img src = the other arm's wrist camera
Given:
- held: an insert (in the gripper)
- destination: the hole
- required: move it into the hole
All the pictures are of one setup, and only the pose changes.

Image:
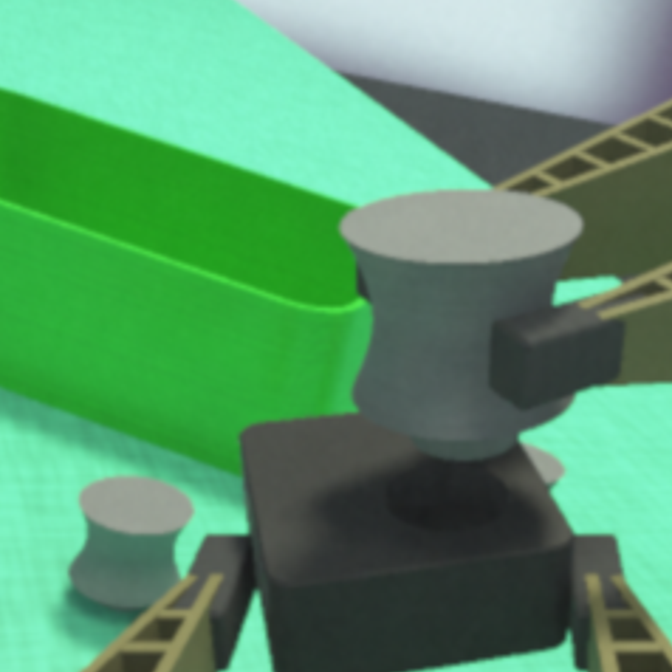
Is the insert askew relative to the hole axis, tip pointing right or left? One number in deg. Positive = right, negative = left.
+1.6
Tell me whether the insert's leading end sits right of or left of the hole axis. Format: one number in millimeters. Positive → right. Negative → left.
+2.1
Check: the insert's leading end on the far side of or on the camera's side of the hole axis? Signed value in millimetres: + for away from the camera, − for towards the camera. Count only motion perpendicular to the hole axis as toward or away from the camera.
+1.5
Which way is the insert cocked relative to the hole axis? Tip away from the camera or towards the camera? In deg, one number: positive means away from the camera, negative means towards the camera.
-1.8
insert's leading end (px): [464, 433]
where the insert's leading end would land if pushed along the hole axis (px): [463, 489]
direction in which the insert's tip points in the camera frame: [0.00, 0.89, 0.46]

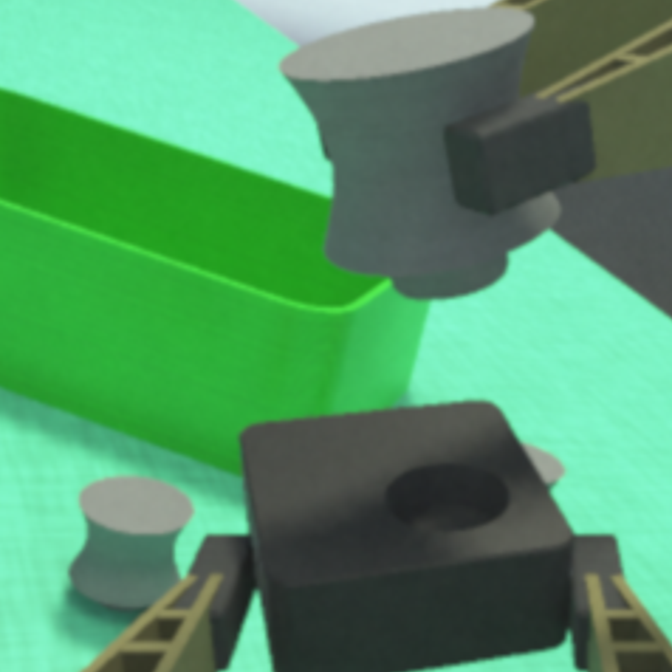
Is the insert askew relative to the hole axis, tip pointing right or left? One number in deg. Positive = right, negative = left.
+10.7
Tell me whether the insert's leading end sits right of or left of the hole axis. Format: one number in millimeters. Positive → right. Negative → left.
+0.2
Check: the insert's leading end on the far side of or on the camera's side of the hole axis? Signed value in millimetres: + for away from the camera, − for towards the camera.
+3.1
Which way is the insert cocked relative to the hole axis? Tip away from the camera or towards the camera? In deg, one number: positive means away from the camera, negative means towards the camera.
+0.9
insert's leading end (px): [451, 276]
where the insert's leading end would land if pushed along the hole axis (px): [449, 483]
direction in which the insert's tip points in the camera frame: [0.16, 0.85, 0.50]

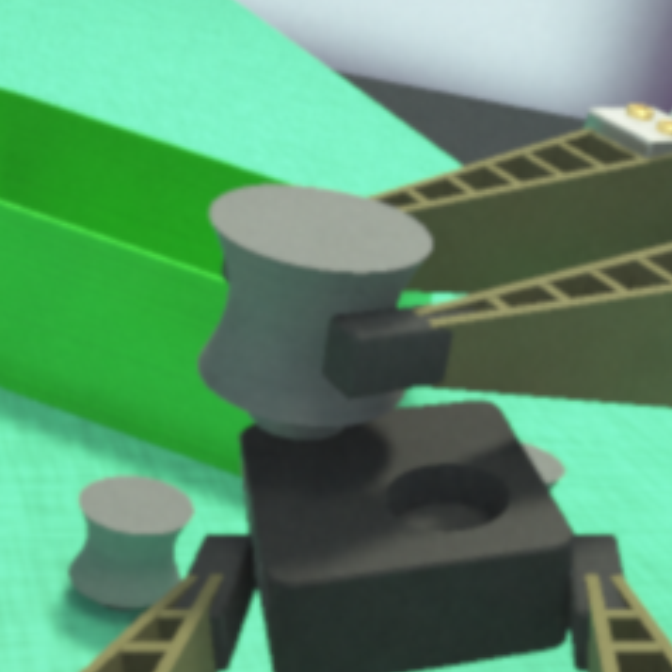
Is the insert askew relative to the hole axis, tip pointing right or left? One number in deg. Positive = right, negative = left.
-9.7
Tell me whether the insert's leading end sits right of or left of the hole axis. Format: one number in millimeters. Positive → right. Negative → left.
-19.4
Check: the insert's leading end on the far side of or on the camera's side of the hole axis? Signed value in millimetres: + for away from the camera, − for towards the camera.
+16.5
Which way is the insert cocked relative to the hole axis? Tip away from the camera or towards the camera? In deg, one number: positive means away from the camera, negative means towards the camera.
+1.5
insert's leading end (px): [297, 413]
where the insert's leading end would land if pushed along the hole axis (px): [299, 437]
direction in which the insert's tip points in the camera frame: [-0.20, 0.85, 0.48]

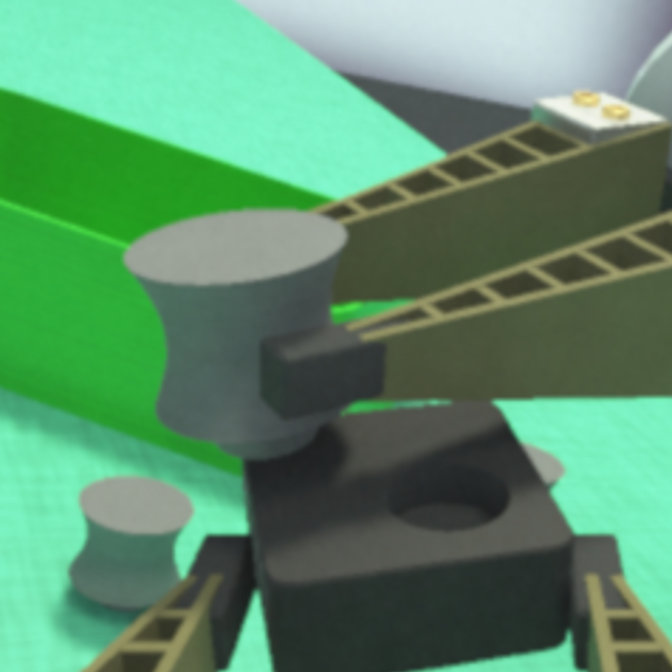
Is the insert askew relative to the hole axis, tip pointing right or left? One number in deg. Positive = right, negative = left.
+4.0
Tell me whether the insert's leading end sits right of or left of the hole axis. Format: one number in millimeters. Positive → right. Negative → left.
-23.6
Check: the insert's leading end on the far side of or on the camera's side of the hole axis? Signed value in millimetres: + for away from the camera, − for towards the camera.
+16.7
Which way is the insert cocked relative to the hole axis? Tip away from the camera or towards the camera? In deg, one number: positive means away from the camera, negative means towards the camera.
-1.5
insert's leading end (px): [266, 434]
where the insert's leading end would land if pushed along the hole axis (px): [266, 438]
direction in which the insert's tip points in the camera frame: [0.05, 0.88, 0.47]
